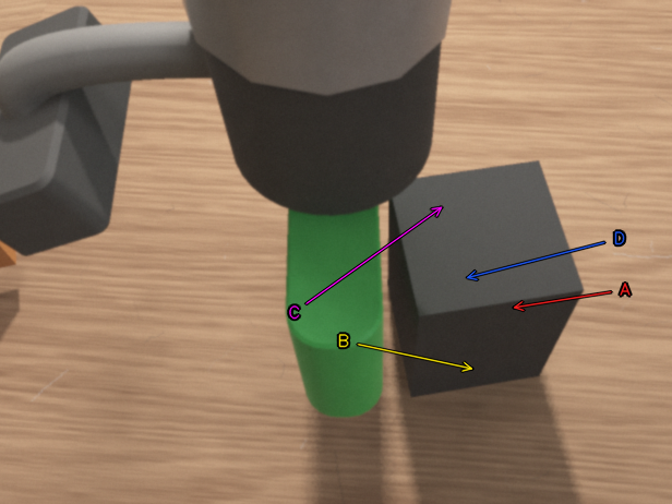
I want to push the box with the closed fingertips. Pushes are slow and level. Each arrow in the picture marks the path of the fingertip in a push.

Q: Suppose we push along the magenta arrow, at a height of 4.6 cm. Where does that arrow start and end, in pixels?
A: From (306, 303) to (441, 207)

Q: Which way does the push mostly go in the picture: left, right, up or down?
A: right

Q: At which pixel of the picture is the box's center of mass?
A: (470, 287)

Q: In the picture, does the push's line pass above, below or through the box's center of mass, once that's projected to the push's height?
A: Above it

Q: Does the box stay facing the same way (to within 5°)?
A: No.
